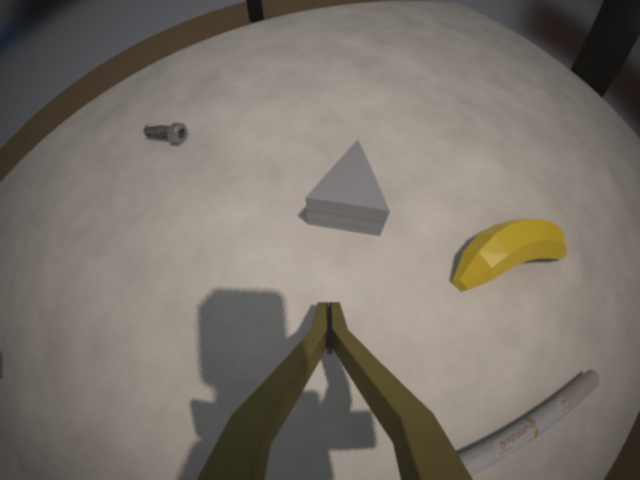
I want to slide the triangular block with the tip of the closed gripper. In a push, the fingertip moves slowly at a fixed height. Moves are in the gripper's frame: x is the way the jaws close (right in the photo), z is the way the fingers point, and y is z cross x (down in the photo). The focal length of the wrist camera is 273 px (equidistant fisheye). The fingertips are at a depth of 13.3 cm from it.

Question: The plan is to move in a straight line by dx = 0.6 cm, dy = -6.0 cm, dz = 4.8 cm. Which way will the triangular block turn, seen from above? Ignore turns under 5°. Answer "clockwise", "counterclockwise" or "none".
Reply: clockwise
